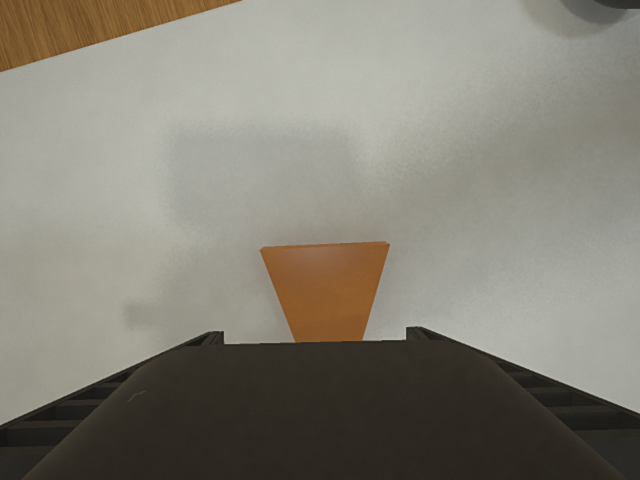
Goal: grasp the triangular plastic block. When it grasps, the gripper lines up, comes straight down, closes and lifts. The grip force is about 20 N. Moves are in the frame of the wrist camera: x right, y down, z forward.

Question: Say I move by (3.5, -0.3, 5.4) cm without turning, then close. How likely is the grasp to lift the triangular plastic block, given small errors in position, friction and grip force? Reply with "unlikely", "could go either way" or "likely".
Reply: unlikely

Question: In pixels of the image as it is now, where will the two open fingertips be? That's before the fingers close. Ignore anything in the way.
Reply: (318, 305) and (449, 302)

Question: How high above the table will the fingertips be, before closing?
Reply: -0.6 cm
